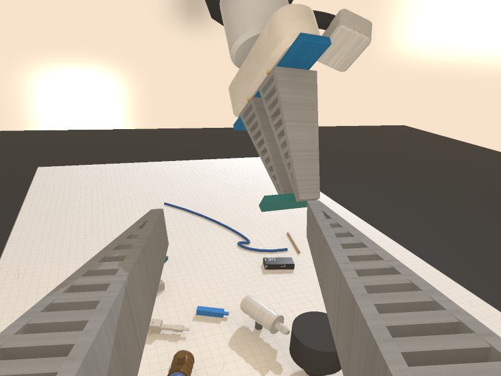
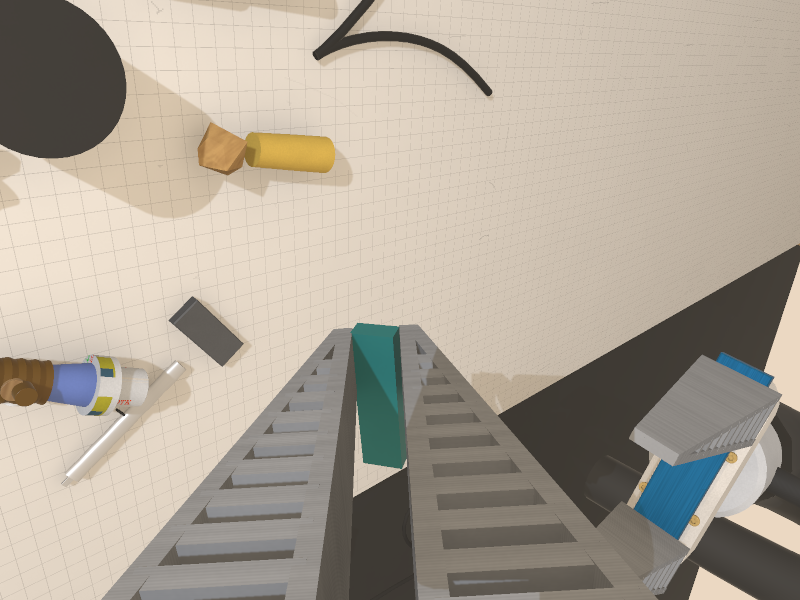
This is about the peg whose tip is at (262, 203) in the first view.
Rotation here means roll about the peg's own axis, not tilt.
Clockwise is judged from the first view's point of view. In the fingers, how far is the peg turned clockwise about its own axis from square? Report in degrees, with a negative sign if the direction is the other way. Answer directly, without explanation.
-18
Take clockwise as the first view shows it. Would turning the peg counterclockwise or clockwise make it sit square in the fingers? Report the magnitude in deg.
18° clockwise
